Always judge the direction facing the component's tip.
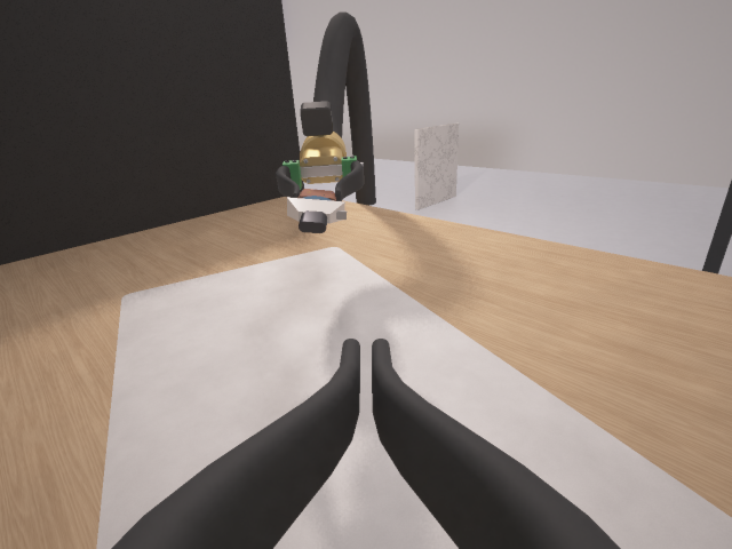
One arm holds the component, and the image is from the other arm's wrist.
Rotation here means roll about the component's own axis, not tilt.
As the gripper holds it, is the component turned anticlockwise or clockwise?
Clockwise

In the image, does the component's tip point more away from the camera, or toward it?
Toward

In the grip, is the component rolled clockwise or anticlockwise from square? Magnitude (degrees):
Clockwise, 9 degrees
